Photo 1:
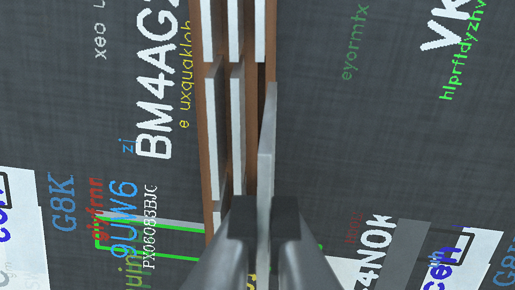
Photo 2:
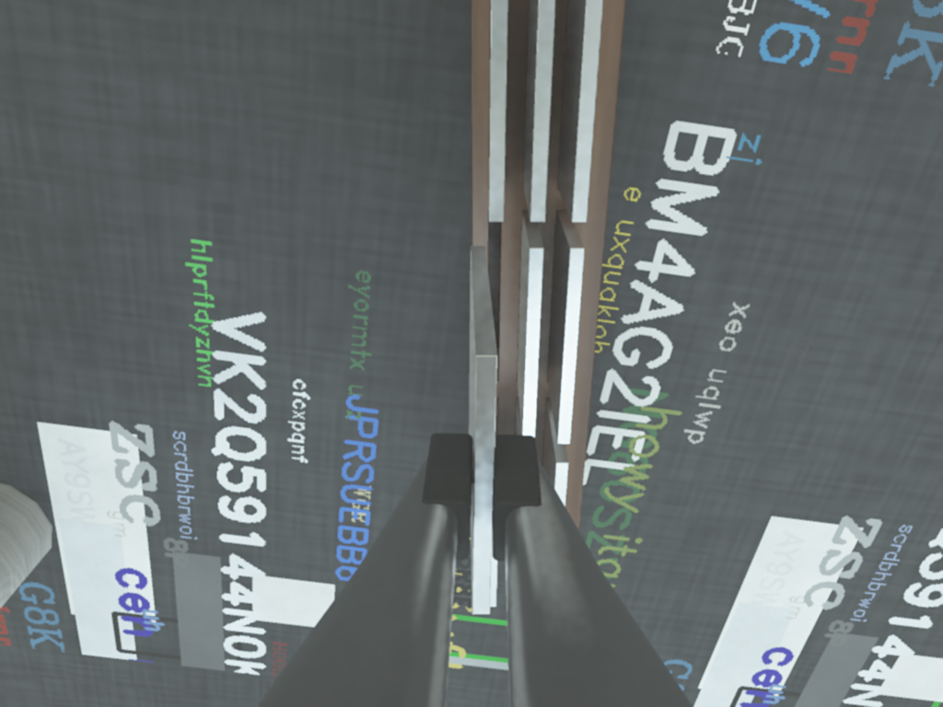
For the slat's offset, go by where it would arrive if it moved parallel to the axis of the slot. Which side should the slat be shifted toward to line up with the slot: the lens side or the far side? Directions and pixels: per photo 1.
the lens side

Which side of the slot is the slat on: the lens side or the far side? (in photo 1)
the far side

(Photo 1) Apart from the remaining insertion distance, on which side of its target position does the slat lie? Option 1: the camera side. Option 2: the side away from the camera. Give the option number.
2

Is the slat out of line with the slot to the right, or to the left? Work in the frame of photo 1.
right

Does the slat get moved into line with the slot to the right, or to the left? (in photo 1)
left

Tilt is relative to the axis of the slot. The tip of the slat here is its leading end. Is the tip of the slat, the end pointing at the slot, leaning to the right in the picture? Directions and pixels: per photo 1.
Yes

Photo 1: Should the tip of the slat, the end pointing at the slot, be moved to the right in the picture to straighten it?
No

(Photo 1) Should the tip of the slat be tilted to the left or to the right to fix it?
The tip should be tilted to the left.
